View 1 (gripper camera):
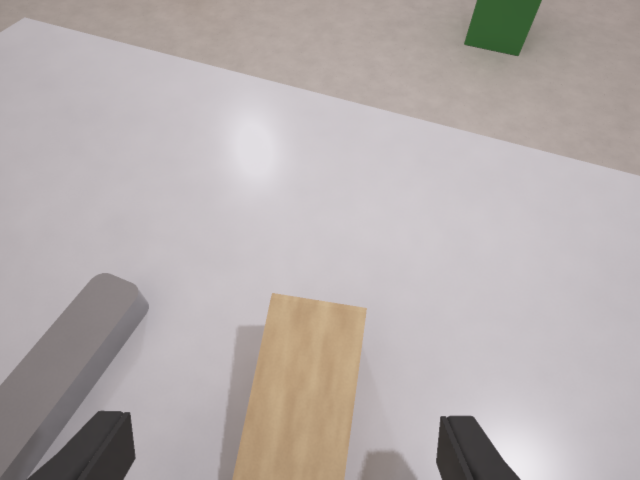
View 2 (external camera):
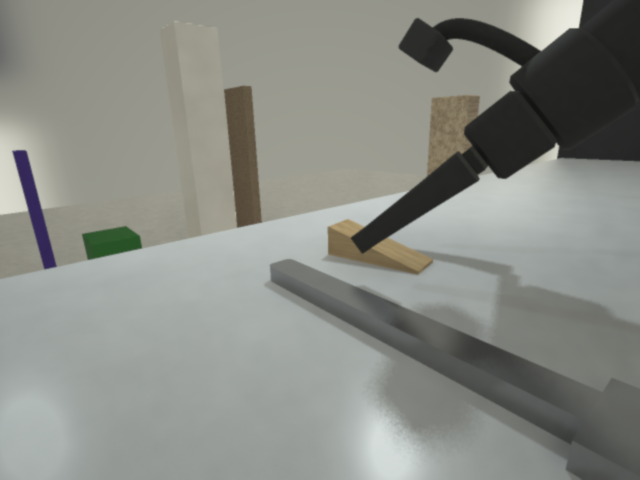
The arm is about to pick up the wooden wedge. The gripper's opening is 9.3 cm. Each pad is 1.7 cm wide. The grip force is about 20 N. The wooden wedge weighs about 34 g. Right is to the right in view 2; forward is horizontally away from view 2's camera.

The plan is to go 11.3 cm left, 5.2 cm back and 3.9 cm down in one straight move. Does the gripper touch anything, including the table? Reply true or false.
true
